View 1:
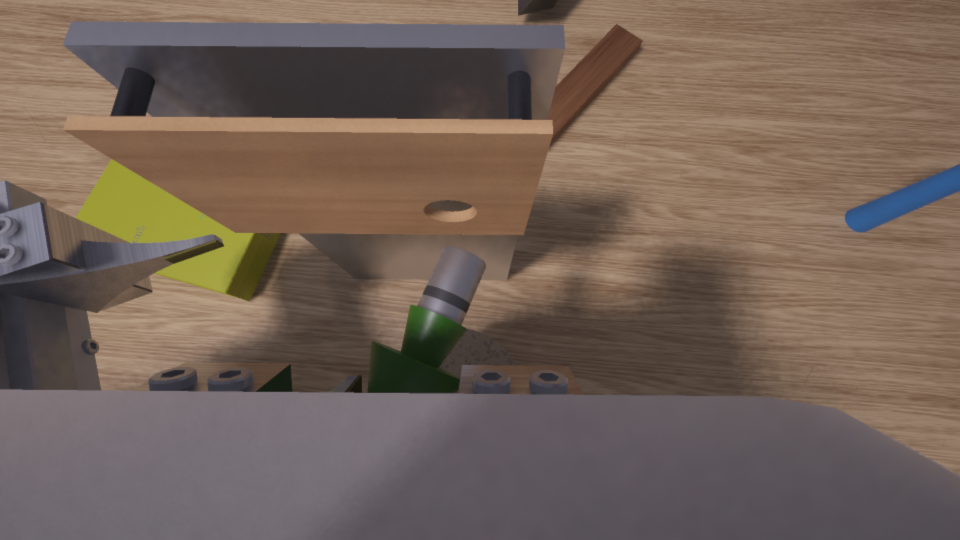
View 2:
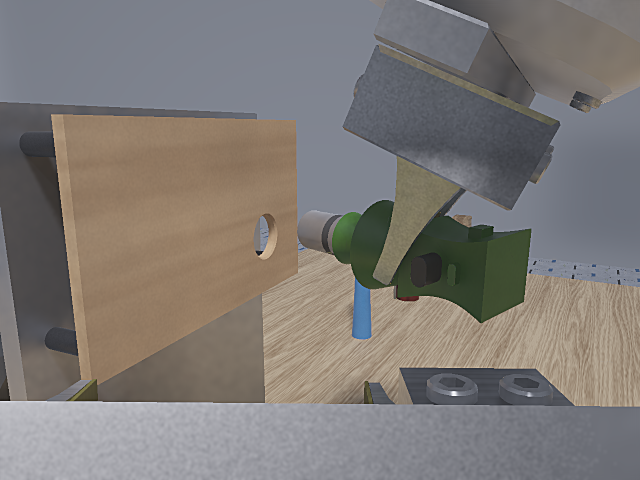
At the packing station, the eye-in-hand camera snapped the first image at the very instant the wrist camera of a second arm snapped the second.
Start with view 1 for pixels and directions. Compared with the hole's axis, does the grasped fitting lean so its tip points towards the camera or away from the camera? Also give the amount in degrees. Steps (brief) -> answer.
If it were straight, the grasped fitting would be seen about 73° from end-on
It's seen about 76° from end-on
Its rear end leans 76 - 73 = 3° away from the camera, so its tip points towards the camera
Final answer: 3° towards
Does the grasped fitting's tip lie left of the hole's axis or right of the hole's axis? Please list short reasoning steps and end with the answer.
Tip at (465, 256), hole at (450, 211)
Gap along the axis ≈ 13.4 mm
Pushed straight in, it lands at (466, 207)
Its miss has a component of 16.0 px right
Scale that way ≈ 3.76 px/mm
Offset = 16.0 / 3.76 = 4.3 mm
Final answer: right
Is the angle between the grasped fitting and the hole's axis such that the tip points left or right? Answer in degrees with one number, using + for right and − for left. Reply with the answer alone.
+22
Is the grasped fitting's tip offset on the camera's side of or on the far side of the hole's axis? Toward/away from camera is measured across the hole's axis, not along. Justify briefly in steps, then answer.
View 1: tip at (465, 256), hole at (450, 211)
View 2: tip at (310, 229), hole at (265, 236)
Let g be the gap along the axis, d the offset away from view 1's camera, and s the offset to the right in view 1
s ≈ 4.3 mm
In view 1 it looks 11.1 mm out along the axis: 0.92 g + 0.4 d - 0.01 s = 11.1
In view 2 it looks -3.6 mm across the axis (down is positive): 0.98 d - 0.17 s = -3.6
Solving: g = 13.4 mm, d = -2.9 mm
Final answer: camera's side
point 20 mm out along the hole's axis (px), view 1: (447, 283)
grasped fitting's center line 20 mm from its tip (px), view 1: (433, 329)
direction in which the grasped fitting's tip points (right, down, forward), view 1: [0.38, -0.89, 0.24]
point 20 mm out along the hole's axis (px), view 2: (324, 242)
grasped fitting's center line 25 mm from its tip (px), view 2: (372, 243)
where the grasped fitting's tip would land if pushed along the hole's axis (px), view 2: (272, 225)
